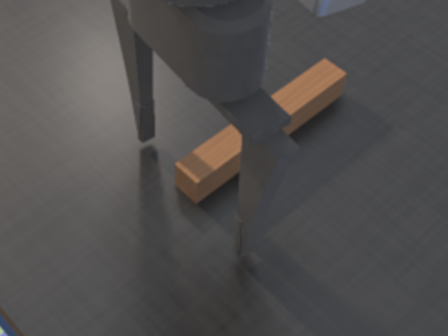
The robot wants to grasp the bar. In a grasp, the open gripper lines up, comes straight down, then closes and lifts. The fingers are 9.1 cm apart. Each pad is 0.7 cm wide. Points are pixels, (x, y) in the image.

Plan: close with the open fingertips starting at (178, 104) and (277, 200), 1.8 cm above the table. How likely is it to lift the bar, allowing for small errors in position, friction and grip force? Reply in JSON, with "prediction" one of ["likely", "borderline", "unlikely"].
{"prediction": "borderline"}
